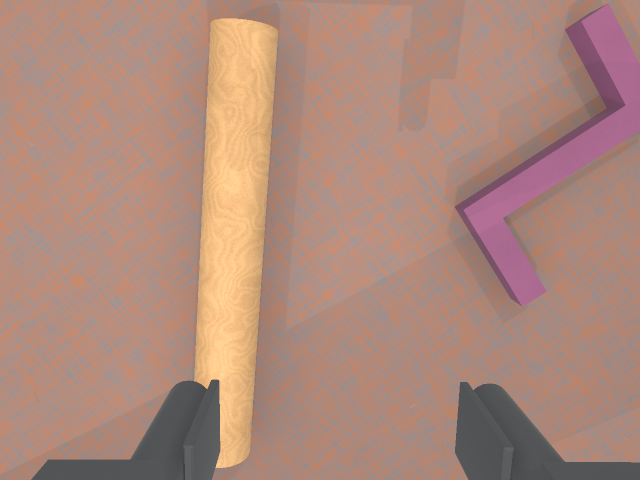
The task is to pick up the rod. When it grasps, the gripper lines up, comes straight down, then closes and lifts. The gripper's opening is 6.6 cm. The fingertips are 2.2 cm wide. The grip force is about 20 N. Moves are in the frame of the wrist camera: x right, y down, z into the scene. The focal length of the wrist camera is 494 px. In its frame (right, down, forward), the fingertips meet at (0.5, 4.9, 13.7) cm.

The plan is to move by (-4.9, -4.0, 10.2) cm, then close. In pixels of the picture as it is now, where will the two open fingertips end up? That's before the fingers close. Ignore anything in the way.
(160, 257) and (297, 259)

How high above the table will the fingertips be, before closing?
3.0 cm

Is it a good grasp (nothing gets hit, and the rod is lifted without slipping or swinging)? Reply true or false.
false
